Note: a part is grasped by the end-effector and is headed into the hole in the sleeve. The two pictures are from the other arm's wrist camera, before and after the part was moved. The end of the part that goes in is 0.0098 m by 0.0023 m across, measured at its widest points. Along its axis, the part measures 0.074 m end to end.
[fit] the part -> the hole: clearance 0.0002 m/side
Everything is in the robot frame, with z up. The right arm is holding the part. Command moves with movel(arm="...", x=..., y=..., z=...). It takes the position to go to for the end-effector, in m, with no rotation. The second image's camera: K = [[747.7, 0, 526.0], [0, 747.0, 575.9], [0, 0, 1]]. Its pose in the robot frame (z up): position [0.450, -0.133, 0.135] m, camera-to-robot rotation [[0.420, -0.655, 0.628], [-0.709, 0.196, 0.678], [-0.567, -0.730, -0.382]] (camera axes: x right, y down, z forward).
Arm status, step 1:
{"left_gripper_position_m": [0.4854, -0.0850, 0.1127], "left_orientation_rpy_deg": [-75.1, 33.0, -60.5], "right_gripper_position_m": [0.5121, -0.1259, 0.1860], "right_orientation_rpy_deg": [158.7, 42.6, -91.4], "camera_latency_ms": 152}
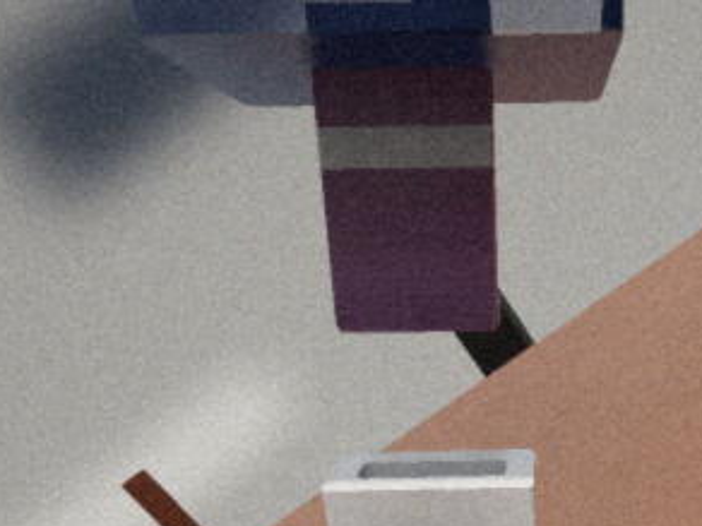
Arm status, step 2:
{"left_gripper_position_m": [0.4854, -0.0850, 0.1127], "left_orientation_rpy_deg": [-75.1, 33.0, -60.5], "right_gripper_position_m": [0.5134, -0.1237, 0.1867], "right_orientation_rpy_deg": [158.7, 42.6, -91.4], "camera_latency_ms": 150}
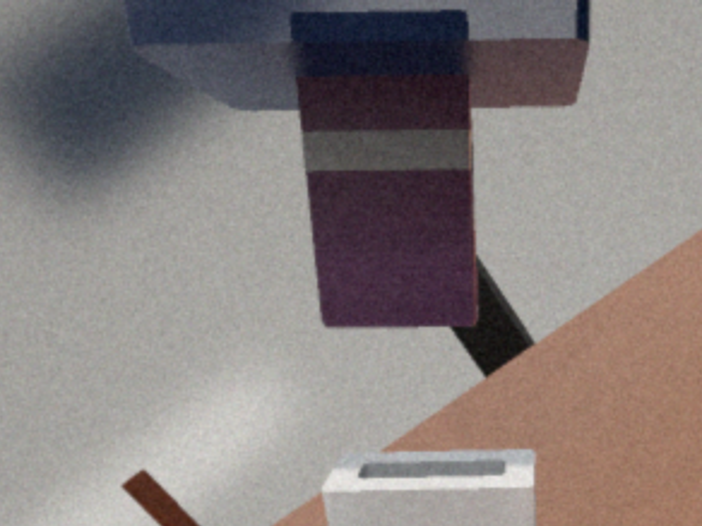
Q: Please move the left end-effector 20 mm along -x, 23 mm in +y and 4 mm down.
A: movel(arm="left", x=0.4654, y=-0.0620, z=0.1087)
